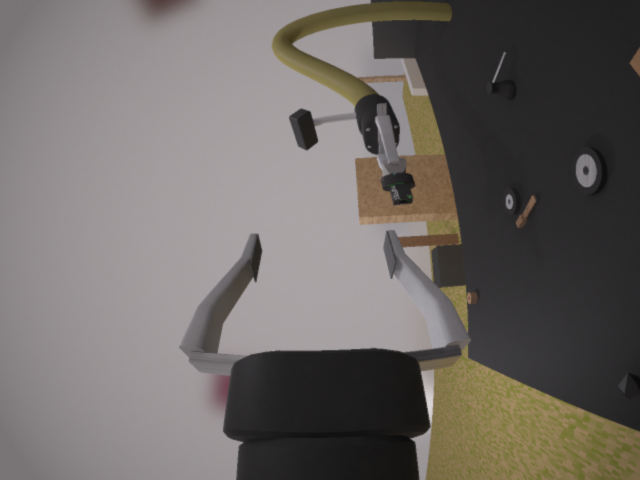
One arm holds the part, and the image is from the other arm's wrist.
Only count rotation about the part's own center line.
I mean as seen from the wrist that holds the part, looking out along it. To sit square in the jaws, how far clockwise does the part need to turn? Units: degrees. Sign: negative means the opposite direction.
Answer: 0
